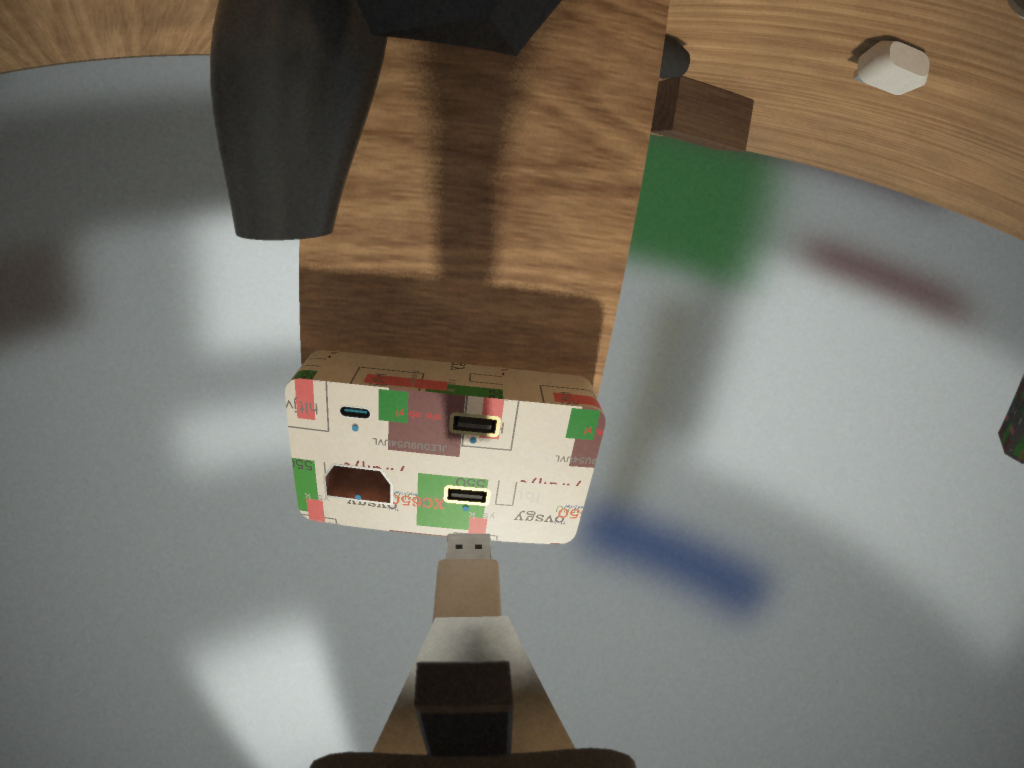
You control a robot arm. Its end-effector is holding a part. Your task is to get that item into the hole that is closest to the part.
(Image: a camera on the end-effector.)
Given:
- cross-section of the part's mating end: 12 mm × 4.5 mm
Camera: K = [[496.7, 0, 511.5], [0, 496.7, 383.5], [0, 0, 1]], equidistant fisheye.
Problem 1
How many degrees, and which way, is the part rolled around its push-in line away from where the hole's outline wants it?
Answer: 6° counterclockwise.
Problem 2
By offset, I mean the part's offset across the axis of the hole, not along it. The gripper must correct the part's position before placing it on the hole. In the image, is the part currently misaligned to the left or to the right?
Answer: To the right
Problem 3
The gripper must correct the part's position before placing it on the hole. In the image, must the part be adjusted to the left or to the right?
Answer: To the left
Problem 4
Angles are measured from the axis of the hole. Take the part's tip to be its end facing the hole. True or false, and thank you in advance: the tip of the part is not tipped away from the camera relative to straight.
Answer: False
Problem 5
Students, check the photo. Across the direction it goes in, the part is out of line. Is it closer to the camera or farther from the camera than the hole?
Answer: Farther
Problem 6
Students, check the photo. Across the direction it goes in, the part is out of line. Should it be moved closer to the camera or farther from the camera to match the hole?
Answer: Closer
